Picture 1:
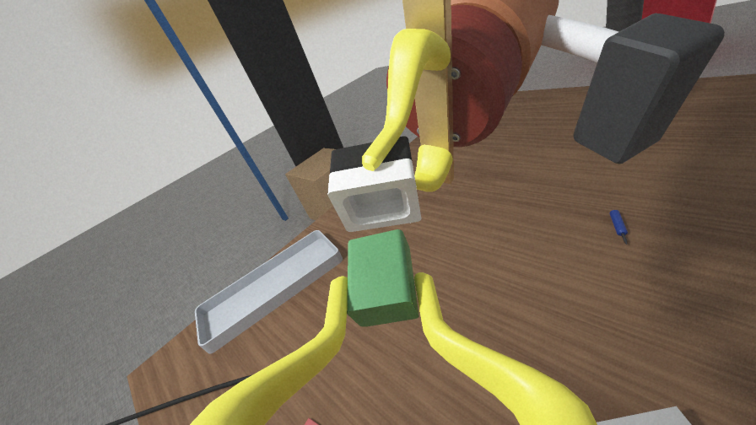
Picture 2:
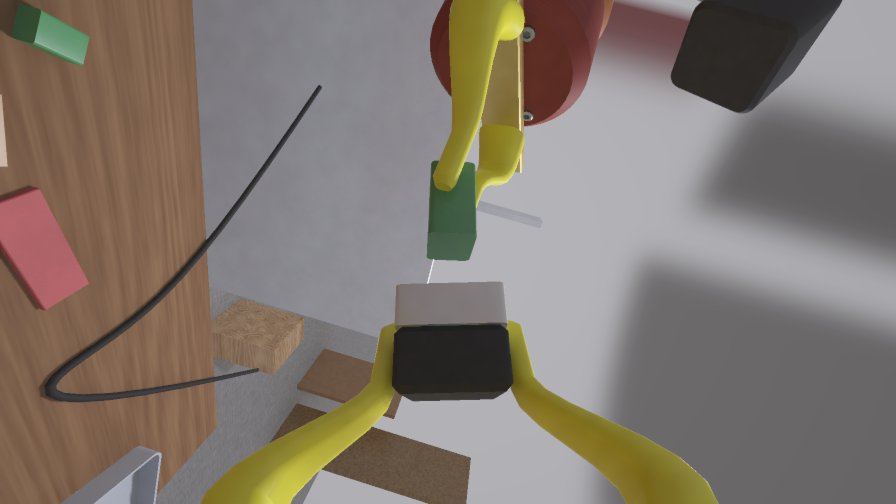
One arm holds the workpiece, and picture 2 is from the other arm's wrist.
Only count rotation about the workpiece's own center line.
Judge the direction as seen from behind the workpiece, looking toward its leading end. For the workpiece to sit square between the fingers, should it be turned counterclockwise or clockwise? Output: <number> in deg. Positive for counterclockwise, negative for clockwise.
-16
